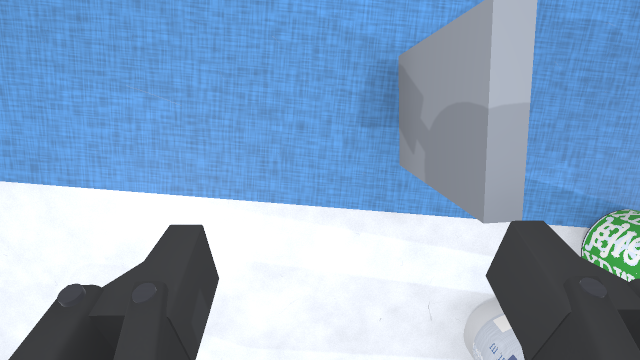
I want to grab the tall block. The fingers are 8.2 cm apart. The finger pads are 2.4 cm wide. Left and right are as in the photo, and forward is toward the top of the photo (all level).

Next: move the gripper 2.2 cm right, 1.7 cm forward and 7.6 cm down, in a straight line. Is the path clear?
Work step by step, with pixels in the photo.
Path of the gripper's tip: (354, 252) to (382, 156)
Height above the table: 12.7 cm to 5.1 cm
After 1.5 cm, a finger hits the tall block at (488, 222).
Answer: No.

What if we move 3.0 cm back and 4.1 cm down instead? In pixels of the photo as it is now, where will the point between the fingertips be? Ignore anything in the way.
(342, 278)

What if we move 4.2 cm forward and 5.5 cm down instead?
(342, 103)

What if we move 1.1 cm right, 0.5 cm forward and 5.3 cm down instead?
(367, 191)
